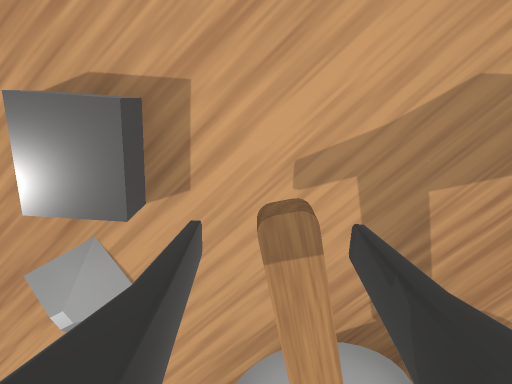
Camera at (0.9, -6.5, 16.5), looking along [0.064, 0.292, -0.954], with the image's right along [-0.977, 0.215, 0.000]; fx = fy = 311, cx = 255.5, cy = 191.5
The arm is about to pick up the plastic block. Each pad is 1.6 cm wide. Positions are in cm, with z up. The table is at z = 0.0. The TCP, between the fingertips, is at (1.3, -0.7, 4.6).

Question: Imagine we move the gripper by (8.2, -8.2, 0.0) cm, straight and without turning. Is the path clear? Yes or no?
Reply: No
